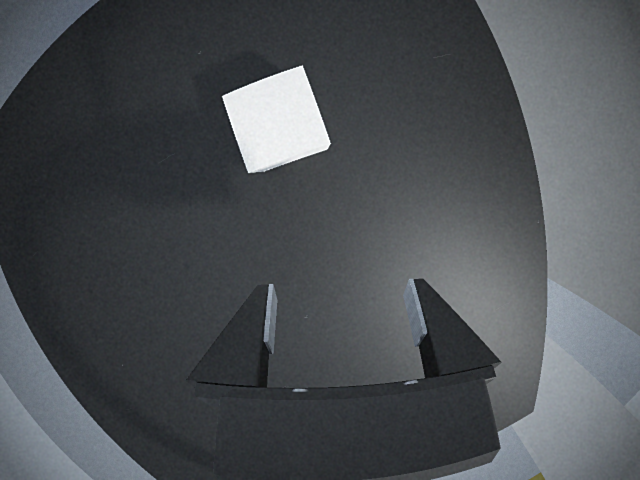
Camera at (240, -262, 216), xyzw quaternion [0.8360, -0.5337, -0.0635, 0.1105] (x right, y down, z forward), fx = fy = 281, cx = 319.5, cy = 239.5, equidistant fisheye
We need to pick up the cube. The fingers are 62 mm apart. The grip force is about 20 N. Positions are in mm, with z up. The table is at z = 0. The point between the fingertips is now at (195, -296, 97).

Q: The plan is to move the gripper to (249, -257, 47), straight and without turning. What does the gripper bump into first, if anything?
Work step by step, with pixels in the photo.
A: Path of the gripper's tip: (341, 290) to (314, 150)
Height above the table: 97 mm to 47 mm
After 74 mm, a finger hits the cube at (253, 170).
Answer: The cube

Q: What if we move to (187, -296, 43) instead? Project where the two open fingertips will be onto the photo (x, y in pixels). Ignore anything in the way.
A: (282, 266) and (376, 263)

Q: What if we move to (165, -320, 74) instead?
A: (300, 331) and (402, 326)
